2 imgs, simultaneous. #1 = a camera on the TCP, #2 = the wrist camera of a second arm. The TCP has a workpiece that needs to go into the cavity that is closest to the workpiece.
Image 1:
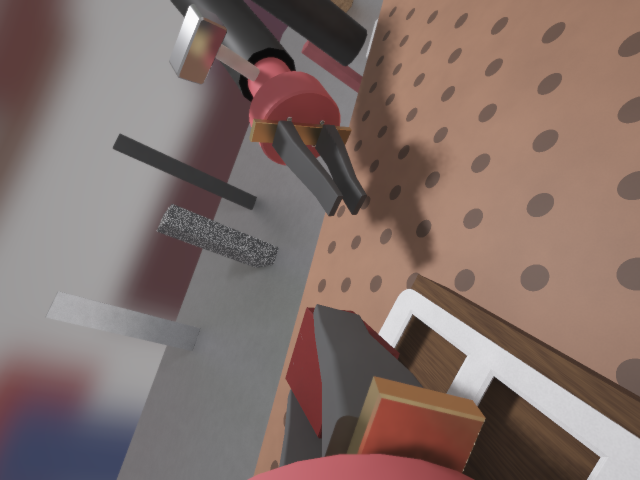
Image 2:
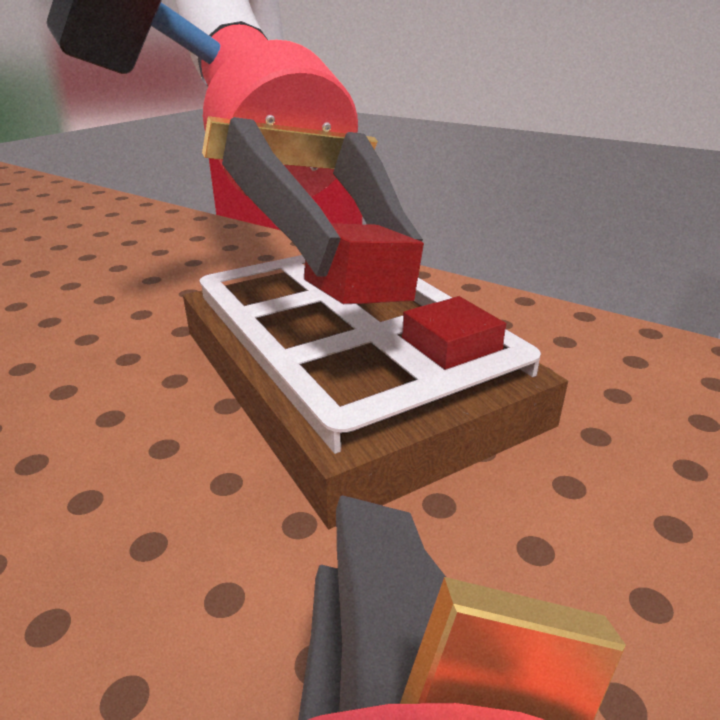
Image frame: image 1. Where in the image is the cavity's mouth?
[416, 367]
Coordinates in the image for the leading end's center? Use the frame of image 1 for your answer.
[362, 366]
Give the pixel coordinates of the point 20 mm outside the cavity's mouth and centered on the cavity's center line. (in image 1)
[389, 360]
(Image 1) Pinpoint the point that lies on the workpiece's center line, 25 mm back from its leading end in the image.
[317, 367]
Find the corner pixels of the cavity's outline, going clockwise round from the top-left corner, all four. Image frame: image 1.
[411, 313], [466, 355], [422, 433], [376, 377]
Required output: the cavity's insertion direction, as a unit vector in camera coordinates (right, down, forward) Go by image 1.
[0.82, 0.36, 0.45]
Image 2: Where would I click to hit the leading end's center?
[357, 290]
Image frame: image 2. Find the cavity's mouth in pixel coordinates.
[357, 369]
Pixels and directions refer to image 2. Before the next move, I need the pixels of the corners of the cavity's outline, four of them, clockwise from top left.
[297, 361], [371, 339], [419, 377], [339, 405]
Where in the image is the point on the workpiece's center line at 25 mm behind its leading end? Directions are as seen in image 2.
[364, 239]
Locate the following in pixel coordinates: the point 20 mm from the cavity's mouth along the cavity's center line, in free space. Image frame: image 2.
[356, 335]
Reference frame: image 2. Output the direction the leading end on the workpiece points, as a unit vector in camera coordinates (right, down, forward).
[-0.13, 0.92, 0.37]
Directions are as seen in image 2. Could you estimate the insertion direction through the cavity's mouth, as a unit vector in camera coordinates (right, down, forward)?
[0.00, 0.85, 0.52]
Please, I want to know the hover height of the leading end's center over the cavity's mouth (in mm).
40.3 mm
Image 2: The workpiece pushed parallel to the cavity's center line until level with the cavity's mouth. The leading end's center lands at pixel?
[358, 361]
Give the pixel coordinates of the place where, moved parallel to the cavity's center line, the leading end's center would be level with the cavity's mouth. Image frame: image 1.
[420, 382]
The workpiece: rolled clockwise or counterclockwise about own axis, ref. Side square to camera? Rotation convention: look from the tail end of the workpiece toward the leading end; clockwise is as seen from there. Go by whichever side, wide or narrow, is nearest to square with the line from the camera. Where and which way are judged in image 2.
counterclockwise
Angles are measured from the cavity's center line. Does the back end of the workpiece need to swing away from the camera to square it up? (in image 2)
No
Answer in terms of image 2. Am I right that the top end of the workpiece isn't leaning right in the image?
No
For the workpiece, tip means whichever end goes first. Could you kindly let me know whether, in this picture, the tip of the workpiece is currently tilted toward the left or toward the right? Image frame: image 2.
The tip is tilted toward the left.
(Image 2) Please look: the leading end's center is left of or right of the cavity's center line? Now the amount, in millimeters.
right, 0.5 mm
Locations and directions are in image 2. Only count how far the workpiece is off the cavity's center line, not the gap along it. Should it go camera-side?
Yes.
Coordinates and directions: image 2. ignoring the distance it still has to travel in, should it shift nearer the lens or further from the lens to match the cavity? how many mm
nearer the lens, 7.9 mm
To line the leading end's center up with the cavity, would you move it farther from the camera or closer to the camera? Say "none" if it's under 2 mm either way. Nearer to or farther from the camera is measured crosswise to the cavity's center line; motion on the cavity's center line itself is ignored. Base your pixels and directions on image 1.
farther
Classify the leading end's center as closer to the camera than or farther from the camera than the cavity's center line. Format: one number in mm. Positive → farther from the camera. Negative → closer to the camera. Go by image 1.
-4.2
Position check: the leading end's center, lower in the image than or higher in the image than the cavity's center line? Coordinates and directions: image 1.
lower
